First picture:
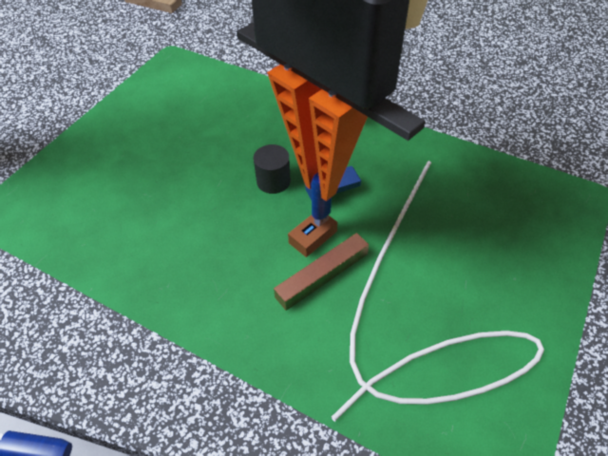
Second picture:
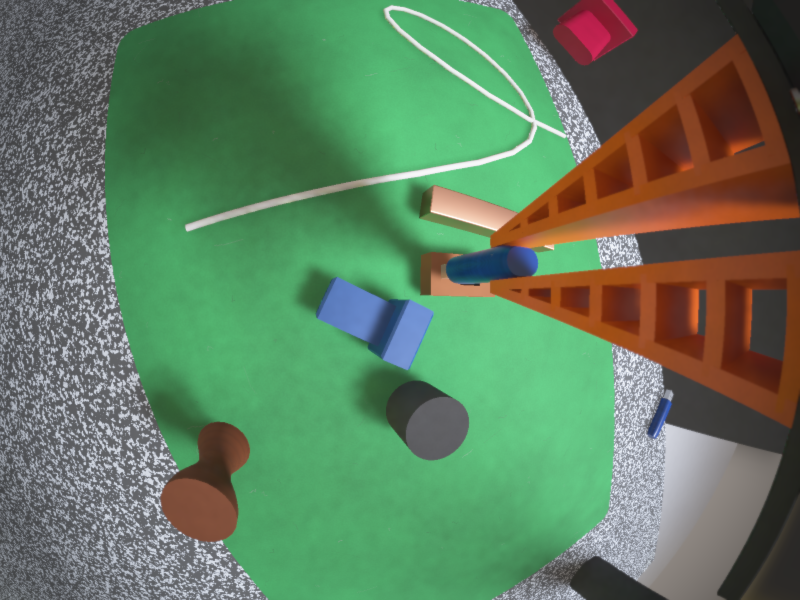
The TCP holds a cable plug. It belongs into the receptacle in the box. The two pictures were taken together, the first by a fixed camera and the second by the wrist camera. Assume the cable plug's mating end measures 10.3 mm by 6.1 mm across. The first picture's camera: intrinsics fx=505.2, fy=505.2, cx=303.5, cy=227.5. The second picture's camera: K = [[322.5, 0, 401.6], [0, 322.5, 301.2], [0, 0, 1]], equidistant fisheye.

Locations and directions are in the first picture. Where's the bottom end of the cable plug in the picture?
[321, 221]

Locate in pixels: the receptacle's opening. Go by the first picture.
[309, 229]

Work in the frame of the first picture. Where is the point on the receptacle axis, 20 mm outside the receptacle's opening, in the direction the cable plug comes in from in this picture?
[308, 212]

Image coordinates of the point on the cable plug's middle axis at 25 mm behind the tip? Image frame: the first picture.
[321, 200]

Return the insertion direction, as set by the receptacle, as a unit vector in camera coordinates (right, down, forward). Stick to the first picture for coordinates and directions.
[0.02, 0.60, 0.80]

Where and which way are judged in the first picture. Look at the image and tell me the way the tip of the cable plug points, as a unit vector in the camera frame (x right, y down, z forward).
[0.02, 0.60, 0.80]

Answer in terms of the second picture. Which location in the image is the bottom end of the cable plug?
[450, 272]

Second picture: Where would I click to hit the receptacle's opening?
[470, 278]

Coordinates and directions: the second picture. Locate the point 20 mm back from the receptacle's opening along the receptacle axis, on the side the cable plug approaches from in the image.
[494, 275]

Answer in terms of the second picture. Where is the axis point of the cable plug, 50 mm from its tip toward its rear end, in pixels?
[522, 261]

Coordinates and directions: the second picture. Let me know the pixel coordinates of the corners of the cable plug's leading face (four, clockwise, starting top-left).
[440, 264], [460, 266], [460, 279], [440, 278]

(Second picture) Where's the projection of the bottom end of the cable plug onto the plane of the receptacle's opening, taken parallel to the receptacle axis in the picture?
[449, 272]

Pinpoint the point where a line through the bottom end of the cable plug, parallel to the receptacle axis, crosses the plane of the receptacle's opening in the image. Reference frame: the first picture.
[321, 222]

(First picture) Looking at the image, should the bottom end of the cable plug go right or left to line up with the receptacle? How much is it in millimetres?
left, 9.3 mm

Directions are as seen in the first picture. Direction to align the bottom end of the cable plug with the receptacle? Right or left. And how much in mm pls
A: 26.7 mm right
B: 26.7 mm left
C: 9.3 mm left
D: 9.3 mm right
C

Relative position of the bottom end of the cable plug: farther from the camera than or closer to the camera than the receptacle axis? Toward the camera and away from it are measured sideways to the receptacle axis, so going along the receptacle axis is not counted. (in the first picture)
farther

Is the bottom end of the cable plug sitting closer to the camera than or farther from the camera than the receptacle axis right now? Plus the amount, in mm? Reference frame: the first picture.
farther, 6.5 mm
